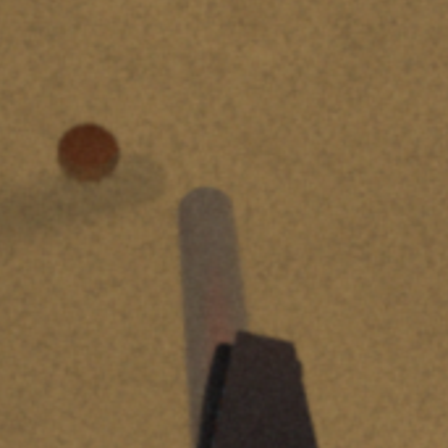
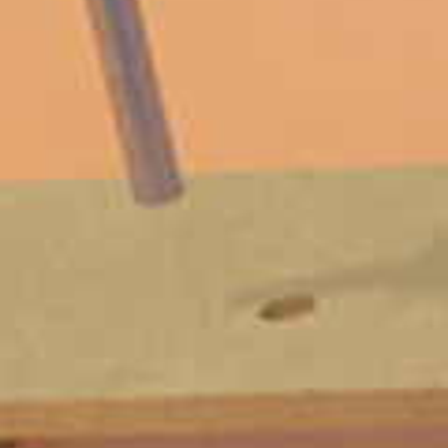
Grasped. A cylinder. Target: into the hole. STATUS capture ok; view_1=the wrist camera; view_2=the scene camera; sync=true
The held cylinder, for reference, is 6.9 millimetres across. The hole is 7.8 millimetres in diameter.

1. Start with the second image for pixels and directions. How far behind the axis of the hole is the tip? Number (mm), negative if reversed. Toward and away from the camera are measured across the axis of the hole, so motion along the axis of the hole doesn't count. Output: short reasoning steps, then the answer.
The second image: tip at (159,196), hole at (286,307)
The first image: tip at (205,213), hole at (88,154)
Let g be the gap along the axis, d the offset away from the second image's camera, and s the offset to the right in the second image
s ≈ -13.1 mm
In the second image it looks 17.8 mm out along the axis: 0.92 g + 0.4 d = 17.8
In the first image it looks 6.1 mm out along the axis: 0.36 g + 0.85 d + 0.38 s = 6.1
Solving: g = 16.8 mm, d = 5.9 mm
=> 5.9

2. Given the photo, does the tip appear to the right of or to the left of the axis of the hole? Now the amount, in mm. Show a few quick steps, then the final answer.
Tip at (159,196), hole at (286,307)
Gap along the axis ≈ 17.0 mm
Pushed straight in, it lands at (187,310)
Its miss has a component of 97.5 px to the left
Scale that way ≈ 7.47 px/mm
Offset = 97.5 / 7.47 = 13.1 mm
=> 13.1 mm left

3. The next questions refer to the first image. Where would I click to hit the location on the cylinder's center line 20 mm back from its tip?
(212,283)

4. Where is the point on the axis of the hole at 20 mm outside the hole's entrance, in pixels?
(84,215)

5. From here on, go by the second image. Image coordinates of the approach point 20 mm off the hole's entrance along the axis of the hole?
(255,171)

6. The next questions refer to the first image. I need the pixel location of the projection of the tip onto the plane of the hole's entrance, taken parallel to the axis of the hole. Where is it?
(200,161)
